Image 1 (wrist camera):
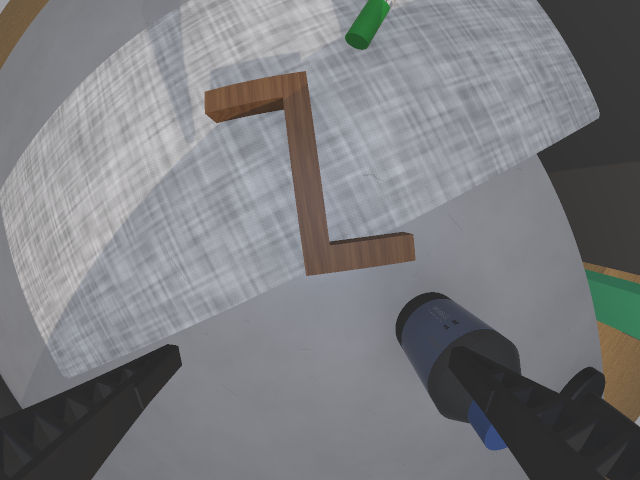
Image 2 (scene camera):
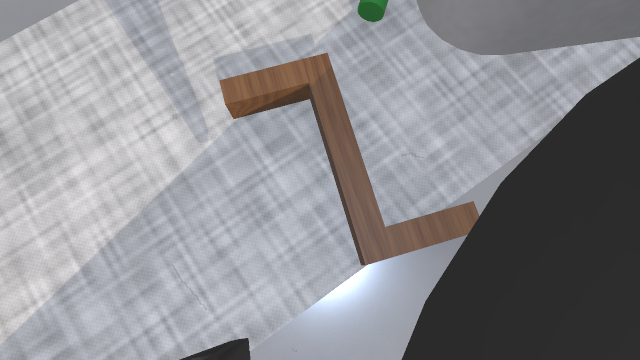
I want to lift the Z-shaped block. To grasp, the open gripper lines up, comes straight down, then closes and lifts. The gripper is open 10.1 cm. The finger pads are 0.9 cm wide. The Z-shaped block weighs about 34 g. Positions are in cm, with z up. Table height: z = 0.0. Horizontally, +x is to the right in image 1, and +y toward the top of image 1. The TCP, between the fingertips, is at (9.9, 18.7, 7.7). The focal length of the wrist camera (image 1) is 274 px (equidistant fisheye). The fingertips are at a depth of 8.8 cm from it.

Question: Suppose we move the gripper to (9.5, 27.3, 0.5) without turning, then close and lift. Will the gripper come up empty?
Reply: No.
